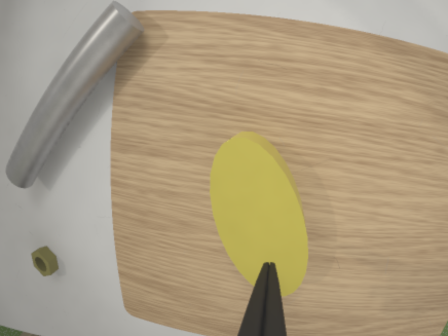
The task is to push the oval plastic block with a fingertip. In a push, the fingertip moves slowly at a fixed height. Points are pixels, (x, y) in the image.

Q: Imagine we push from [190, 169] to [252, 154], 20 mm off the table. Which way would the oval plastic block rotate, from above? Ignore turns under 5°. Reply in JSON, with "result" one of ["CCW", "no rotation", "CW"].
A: {"result": "CW"}
